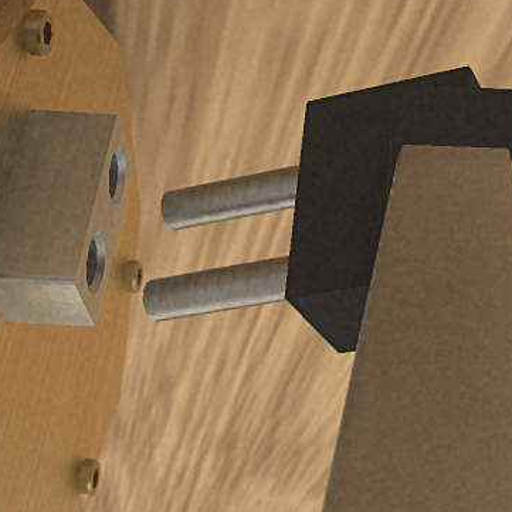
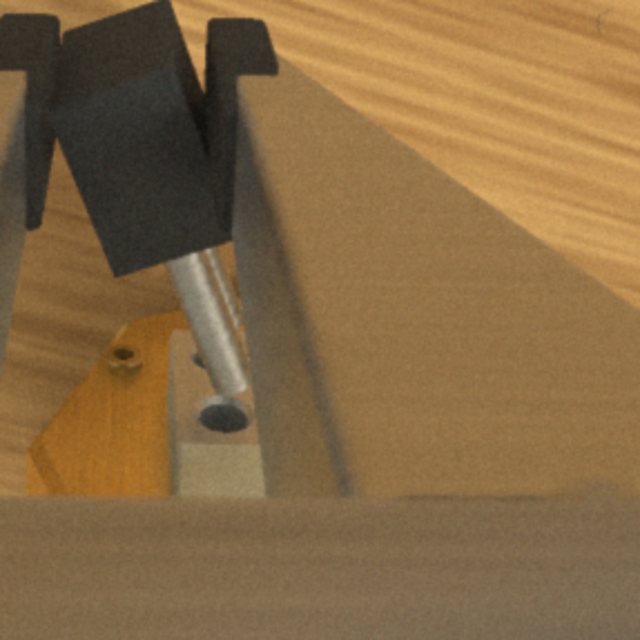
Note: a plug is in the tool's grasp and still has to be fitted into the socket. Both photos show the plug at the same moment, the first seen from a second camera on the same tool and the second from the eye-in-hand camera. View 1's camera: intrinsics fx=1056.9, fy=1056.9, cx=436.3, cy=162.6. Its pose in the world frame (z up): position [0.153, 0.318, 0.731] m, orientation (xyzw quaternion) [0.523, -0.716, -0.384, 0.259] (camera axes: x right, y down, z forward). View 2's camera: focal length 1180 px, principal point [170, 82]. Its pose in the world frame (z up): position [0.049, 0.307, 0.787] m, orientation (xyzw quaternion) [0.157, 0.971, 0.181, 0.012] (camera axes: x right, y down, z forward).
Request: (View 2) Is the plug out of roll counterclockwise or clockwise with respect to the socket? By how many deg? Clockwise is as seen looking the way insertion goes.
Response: 1 degree clockwise
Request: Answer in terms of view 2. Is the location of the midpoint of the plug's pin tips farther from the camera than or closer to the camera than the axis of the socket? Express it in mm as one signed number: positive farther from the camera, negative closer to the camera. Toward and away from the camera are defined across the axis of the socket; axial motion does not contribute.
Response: -4.2
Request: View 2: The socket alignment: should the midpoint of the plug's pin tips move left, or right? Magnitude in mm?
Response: 0.8 mm left
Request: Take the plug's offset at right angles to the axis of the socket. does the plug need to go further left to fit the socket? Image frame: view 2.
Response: yes
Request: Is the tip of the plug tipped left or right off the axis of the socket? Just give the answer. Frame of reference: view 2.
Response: Right
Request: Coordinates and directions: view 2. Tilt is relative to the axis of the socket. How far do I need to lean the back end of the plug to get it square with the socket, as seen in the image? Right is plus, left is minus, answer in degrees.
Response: 23°
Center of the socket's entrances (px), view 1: [107, 218]
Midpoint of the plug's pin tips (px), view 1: [163, 254]
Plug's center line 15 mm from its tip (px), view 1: [280, 232]
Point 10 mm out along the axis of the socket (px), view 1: [192, 222]
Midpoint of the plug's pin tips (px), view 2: [229, 351]
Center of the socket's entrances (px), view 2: [220, 383]
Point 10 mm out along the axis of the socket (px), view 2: [226, 312]
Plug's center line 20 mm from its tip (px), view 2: [173, 205]
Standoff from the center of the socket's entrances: 7.3 mm
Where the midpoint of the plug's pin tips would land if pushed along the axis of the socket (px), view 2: [224, 404]
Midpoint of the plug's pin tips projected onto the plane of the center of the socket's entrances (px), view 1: [99, 250]
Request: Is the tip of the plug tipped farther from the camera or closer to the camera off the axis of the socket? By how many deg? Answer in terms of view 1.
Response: 19 degrees farther
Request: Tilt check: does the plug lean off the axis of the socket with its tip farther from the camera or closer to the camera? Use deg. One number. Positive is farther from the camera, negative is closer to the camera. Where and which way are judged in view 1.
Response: 19
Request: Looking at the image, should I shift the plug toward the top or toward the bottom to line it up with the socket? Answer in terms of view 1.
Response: Shift it toward the top of the image.
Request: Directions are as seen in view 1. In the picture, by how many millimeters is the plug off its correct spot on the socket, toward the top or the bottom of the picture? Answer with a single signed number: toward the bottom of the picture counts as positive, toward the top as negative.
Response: +3.8 mm
